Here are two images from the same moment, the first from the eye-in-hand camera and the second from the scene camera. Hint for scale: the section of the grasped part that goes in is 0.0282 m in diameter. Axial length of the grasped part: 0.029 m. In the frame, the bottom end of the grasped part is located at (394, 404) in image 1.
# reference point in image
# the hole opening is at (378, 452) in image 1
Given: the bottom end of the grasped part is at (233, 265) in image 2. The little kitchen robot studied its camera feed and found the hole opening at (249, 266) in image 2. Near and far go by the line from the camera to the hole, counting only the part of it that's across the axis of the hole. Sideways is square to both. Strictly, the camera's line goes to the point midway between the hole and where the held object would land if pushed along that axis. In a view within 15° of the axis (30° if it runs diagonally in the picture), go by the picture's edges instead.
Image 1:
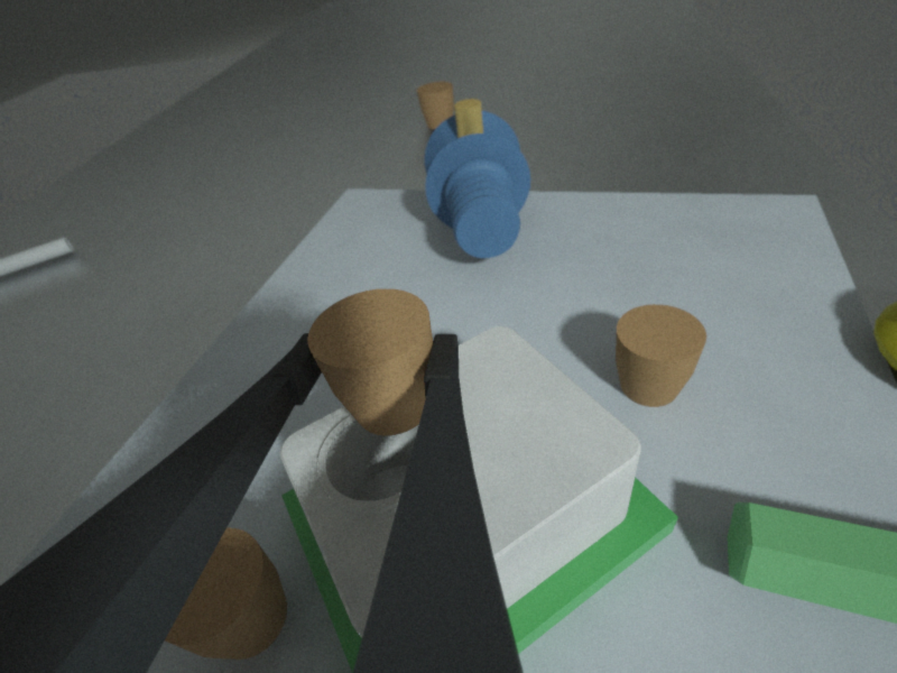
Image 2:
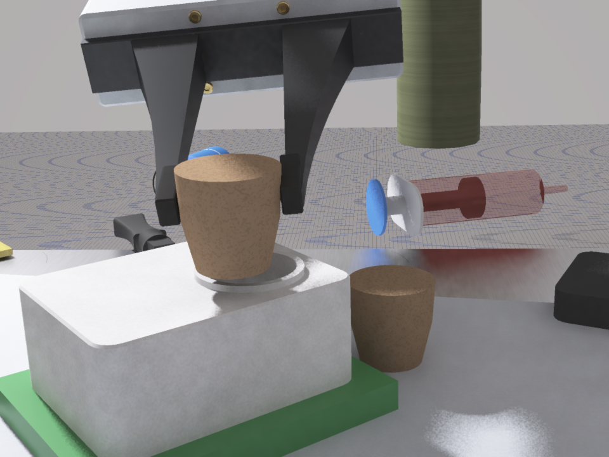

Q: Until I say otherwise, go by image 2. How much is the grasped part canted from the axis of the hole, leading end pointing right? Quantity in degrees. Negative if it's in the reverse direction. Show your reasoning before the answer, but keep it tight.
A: Leading end at (233, 265)
20 mm back along its center line: (229, 199)
If it were straight, that would be at (229, 198)
The difference has a component of 0.0 px left
At about 3.56 px/mm, that's 0.0 / 3.56 = 0.0 mm
Its top leans asin(0.0 / 20) = 0° that way
So: 0

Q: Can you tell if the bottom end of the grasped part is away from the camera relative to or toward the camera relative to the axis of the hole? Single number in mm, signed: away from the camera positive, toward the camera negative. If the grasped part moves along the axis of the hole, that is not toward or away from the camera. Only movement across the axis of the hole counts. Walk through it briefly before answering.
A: Image 2: leading end at (233, 265), hole at (249, 266)
Image 1: leading end at (394, 404), hole at (378, 452)
Let g be the gap along the axis, d the offset away from image 2's camera, and s the offset to the right in image 2
s ≈ -4.7 mm
In image 2 it looks 0.6 mm out along the axis: 0.94 g + 0.33 d = 0.6
In image 1 it looks 10.1 mm out along the axis: 0.61 g - 0.72 d + 0.32 s = 10.1
Solving: g = 4.9 mm, d = -12.0 mm
So: -12.0
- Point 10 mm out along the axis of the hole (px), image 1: (368, 430)
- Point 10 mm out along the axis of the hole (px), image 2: (247, 235)
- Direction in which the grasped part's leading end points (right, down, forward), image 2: [0.03, 0.94, 0.33]
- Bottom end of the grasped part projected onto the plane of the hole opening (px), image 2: (234, 281)
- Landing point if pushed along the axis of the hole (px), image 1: (398, 415)
